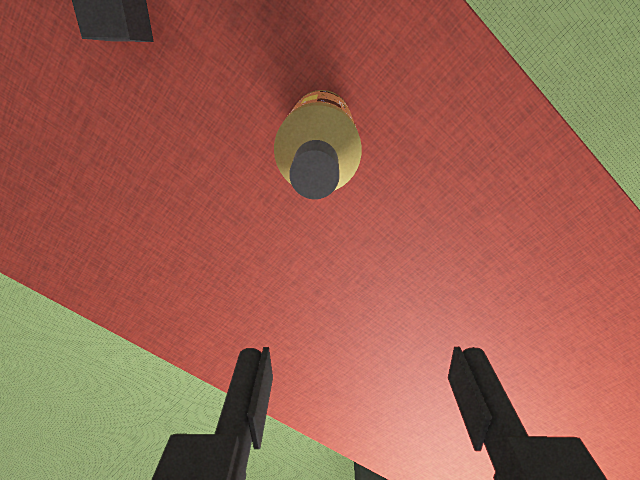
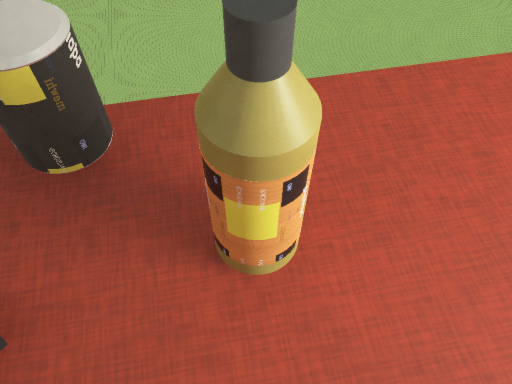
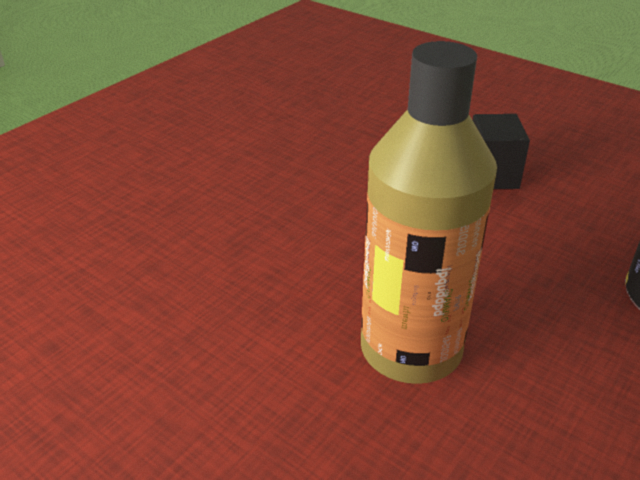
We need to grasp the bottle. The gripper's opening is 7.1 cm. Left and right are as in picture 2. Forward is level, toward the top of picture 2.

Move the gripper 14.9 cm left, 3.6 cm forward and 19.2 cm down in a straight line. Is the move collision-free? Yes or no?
Yes
